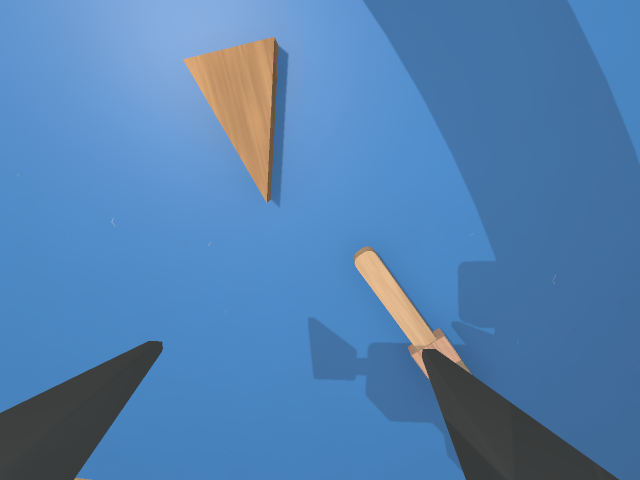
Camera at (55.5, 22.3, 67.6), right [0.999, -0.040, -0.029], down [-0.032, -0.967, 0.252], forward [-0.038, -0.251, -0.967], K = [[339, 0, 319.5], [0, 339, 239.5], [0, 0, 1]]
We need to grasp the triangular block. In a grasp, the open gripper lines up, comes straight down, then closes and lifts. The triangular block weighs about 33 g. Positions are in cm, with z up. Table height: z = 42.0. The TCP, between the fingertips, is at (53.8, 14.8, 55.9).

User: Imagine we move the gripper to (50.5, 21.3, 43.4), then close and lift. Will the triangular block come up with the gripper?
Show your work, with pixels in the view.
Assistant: Open fingertips: (186, 167) and (330, 169)
Their height above the table: 1.4 cm
Way in: clear.
The fingers overlap it by 0.4 cm from their tips.
Width at the pads: 1.6 cm
Once gripped, the pads press on it about 15° from head-on.
Weight: about 33 g
Center of mass: (245, 105), 4.3 cm horizontally from the middle of where it's gripped
The pads can hold that.
Answer: Yes.

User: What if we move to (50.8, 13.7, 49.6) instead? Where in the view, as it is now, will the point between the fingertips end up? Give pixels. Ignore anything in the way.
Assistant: (254, 305)

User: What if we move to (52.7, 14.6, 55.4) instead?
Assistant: (266, 348)
